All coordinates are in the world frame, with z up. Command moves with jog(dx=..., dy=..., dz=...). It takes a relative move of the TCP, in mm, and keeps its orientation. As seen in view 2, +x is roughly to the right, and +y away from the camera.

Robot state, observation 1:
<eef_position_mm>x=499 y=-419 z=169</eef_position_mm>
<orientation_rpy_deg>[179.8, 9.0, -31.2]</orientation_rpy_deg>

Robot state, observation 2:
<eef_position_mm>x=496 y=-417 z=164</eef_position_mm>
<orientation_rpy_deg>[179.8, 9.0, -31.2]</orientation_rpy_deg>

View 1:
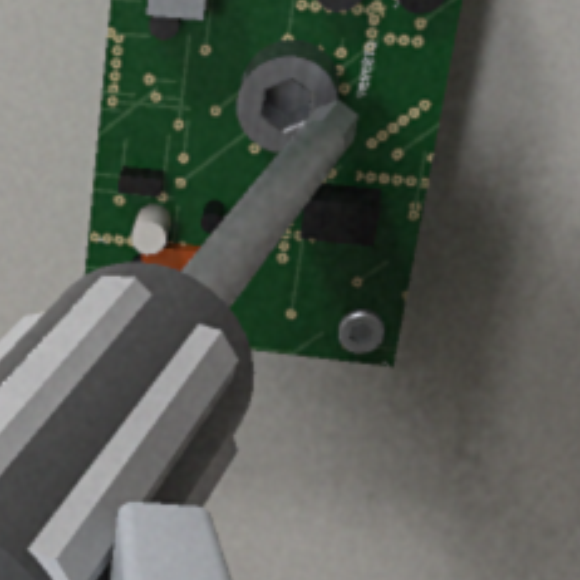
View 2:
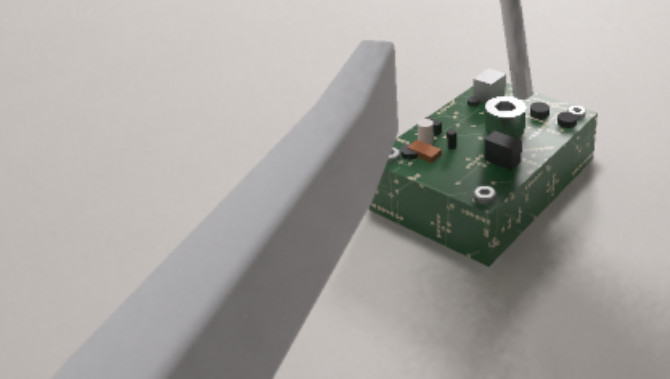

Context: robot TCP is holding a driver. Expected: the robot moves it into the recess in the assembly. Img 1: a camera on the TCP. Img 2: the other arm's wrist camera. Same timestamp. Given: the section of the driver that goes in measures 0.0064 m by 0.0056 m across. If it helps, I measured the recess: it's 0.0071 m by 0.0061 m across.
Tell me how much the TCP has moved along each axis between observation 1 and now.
x=-3 y=2 z=-5
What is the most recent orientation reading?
[179.8, 9.0, -31.2]
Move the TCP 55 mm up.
jog(dx=0, dy=0, dz=55)
